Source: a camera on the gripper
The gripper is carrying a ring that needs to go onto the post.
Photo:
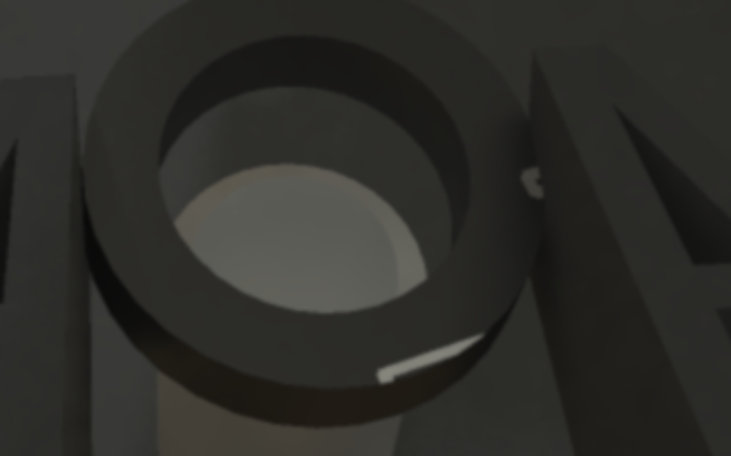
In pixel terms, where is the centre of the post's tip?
[293, 268]
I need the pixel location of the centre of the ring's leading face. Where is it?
[302, 215]
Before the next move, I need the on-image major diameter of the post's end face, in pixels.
209
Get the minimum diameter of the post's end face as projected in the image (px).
188
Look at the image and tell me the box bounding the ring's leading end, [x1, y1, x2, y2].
[80, 29, 523, 430]
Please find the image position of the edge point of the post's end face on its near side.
[282, 365]
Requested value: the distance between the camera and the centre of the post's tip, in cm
11.5 cm
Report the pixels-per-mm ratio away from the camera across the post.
15.7
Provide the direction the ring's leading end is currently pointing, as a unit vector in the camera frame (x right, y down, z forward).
[-0.05, 0.61, 0.79]
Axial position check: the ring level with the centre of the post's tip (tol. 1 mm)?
No
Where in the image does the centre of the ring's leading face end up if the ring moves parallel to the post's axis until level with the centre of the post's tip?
[294, 281]
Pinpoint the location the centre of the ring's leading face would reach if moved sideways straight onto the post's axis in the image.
[301, 203]
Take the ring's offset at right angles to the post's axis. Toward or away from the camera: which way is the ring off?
Toward the camera
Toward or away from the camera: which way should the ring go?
Away from the camera
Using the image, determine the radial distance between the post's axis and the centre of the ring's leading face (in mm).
0.8
